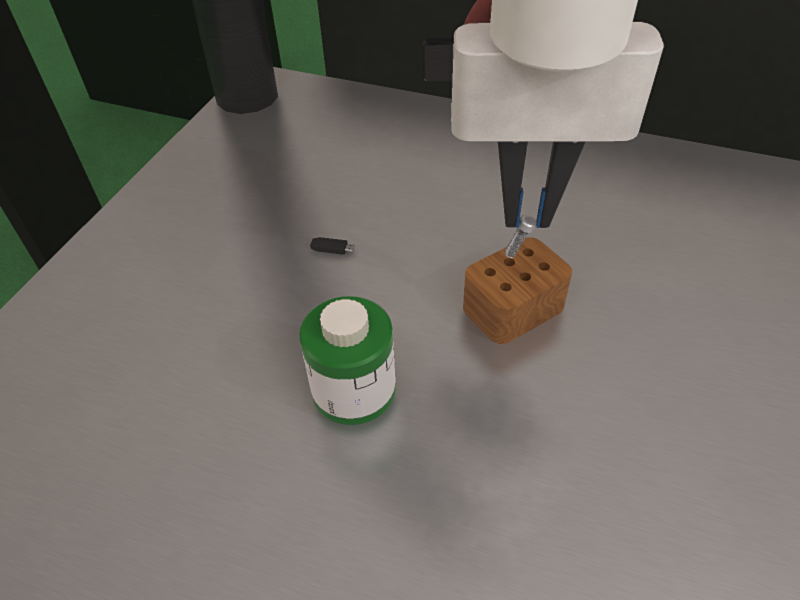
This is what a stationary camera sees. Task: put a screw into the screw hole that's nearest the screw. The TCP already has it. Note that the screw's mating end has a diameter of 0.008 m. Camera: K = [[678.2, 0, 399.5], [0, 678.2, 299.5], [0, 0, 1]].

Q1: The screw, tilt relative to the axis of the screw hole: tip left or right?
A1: Left
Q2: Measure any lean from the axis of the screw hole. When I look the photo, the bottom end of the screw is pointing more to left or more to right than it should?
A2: left
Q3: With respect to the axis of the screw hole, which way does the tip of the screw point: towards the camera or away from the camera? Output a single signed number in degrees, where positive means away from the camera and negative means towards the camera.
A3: -5.7
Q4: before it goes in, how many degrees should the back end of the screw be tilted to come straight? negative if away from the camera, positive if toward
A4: +5.7°
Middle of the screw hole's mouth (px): [505, 286]
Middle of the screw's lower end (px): [509, 254]
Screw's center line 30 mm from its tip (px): [527, 223]
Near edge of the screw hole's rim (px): [505, 291]
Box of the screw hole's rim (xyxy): [499, 282, 511, 291]
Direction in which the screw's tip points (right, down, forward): [-0.30, 0.66, 0.69]
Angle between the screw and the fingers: 19.4°
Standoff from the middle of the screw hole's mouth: 33.9 mm
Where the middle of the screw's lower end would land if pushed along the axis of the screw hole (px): [505, 286]
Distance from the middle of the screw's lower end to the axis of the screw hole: 0.6 mm
